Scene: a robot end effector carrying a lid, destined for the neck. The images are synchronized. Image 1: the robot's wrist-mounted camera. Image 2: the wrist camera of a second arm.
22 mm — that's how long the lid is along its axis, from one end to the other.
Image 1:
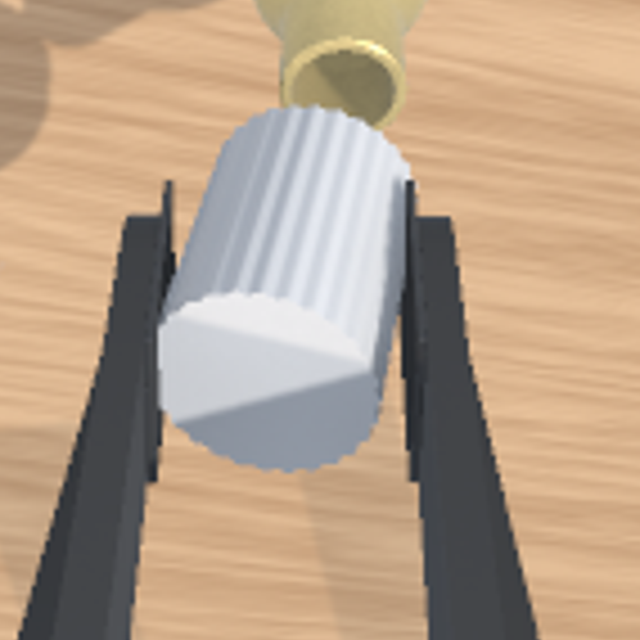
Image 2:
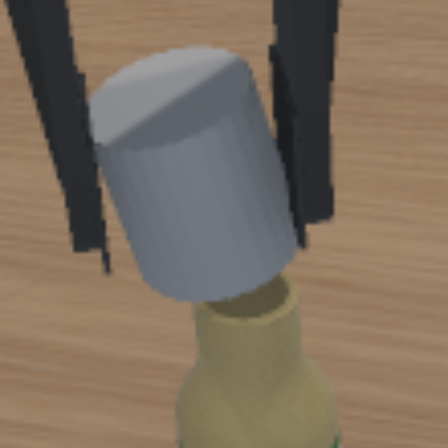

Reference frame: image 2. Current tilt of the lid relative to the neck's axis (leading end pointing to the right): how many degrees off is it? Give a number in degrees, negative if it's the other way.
11
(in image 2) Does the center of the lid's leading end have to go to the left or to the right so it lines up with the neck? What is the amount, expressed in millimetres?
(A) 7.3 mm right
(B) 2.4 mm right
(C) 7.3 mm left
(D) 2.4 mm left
B
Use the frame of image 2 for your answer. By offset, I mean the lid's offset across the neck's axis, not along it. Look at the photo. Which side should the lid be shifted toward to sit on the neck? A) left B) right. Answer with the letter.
B
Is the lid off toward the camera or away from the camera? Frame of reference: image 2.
toward the camera
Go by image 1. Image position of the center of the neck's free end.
(343, 92)
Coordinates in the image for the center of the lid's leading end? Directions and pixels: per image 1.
(315, 188)
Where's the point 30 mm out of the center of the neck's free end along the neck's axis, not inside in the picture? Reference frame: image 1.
(349, 342)
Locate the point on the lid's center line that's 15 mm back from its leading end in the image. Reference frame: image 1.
(281, 314)
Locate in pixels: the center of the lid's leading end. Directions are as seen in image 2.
(219, 247)
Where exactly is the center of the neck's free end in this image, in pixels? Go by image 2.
(244, 291)
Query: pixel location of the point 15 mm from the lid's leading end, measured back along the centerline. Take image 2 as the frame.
(183, 146)
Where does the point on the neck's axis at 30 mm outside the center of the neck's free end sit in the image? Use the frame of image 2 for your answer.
(225, 83)
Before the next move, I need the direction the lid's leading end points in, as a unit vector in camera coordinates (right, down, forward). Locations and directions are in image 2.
[0.38, 0.79, 0.48]
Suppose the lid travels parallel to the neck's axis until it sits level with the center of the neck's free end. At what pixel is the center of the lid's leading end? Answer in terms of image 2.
(226, 310)
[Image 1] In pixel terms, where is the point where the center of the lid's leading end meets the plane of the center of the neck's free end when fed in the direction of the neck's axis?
(315, 118)
